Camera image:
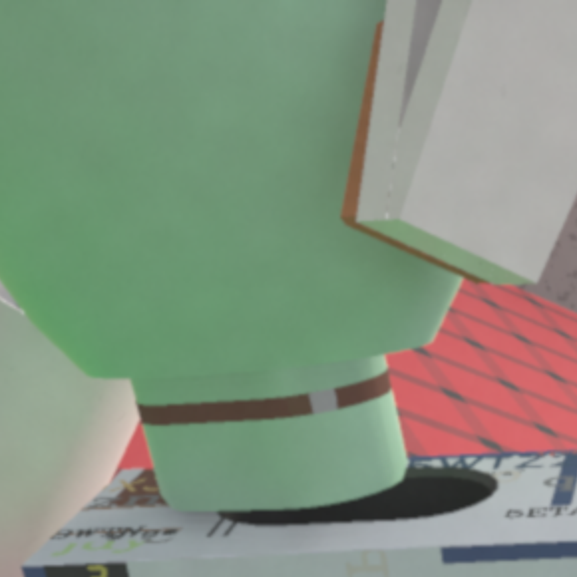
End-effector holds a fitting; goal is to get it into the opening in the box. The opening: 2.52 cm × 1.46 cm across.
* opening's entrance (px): (358, 494)
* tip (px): (286, 489)
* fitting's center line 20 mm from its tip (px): (234, 274)
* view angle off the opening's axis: 72.5°
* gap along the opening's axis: 1.5 mm
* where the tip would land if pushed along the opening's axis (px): (289, 505)

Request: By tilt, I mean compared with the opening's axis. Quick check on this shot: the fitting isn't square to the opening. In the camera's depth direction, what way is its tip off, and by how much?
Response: Toward the camera, 5.8°

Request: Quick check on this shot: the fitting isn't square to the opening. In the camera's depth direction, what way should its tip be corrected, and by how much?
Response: Away from the camera, 5.8°

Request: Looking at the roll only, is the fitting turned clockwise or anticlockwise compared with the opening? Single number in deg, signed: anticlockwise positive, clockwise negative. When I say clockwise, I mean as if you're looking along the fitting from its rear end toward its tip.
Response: -22.0

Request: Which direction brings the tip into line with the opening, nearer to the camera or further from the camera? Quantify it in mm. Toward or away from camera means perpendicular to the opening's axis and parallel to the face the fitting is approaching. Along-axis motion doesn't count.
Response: 0.5 mm further

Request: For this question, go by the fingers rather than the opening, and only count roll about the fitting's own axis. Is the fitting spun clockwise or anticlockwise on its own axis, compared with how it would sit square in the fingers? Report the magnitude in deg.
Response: 16.4° anticlockwise

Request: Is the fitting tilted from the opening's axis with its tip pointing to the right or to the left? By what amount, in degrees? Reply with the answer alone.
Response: 3.5° right

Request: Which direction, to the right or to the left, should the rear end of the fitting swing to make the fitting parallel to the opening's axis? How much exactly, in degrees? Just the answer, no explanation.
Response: 3.5° right
